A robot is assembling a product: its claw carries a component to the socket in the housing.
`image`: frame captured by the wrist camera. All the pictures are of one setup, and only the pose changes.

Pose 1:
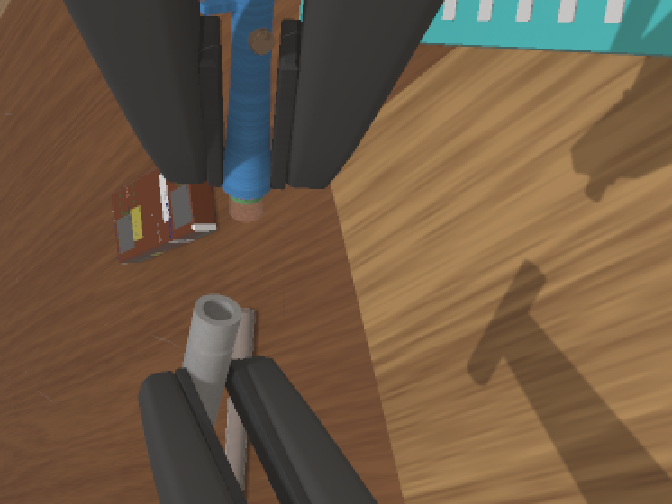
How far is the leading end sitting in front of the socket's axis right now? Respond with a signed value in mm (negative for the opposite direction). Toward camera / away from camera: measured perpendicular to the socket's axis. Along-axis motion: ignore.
3.8
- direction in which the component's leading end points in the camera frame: [-0.03, 0.71, 0.70]

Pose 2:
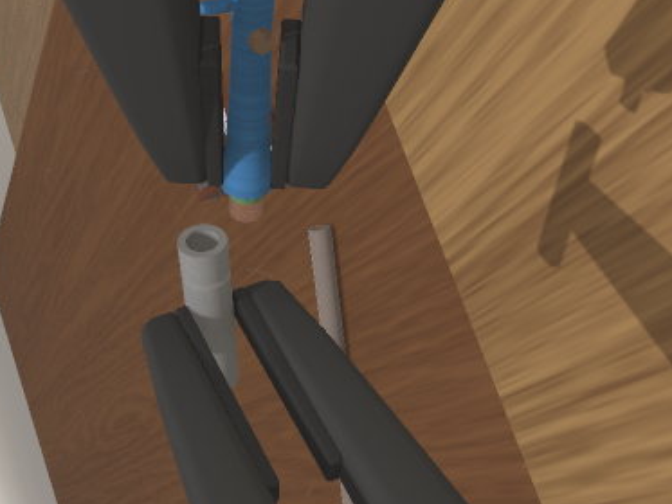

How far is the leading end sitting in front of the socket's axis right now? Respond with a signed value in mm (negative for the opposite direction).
4.4
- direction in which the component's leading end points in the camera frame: [-0.03, 0.71, 0.70]

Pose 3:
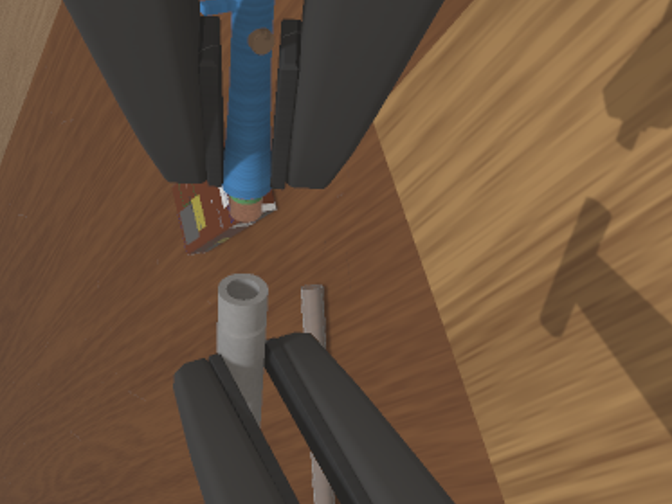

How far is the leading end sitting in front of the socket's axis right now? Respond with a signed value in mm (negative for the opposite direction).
0.0
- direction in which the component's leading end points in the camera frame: [-0.03, 0.71, 0.70]

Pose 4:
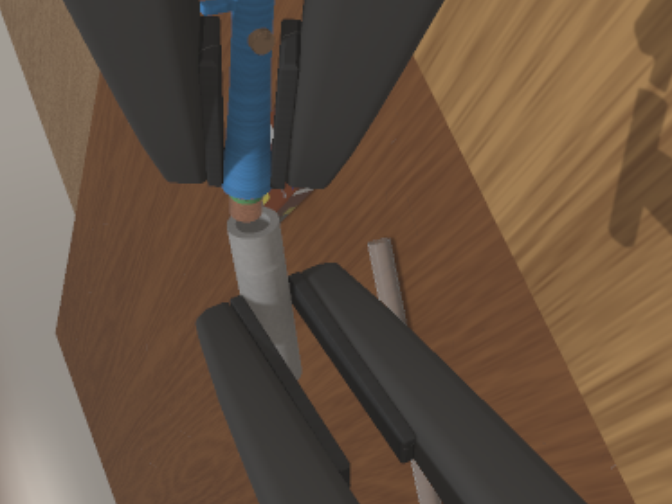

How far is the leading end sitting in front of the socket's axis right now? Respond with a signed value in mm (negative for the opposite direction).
1.1
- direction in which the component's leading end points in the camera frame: [-0.03, 0.71, 0.70]

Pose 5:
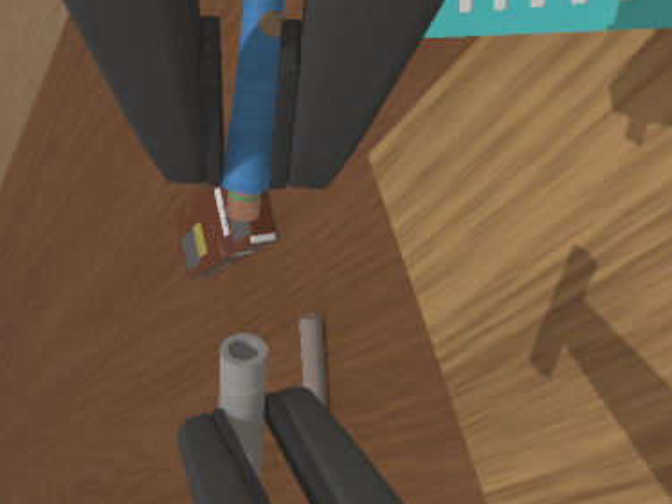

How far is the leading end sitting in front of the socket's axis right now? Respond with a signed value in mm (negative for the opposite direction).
1.0
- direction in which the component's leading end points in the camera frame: [-0.10, 0.83, 0.56]

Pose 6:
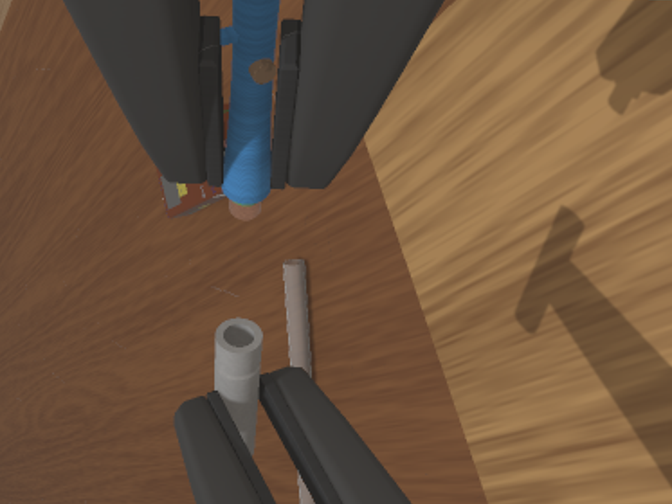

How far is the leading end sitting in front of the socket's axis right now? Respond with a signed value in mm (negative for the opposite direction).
-1.7
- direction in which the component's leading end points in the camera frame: [-0.04, 0.55, 0.84]

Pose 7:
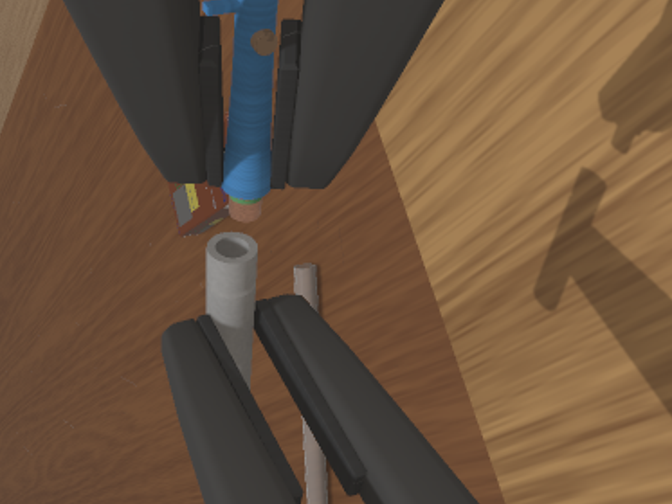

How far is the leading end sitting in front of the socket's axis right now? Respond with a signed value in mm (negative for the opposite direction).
2.6
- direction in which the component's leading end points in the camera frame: [-0.05, 0.71, 0.70]

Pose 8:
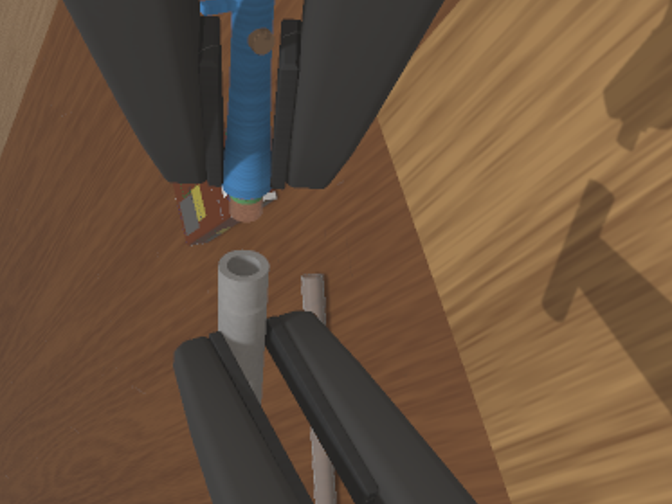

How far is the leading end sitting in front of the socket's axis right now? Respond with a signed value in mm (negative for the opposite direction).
1.5
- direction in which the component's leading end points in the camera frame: [-0.03, 0.71, 0.70]
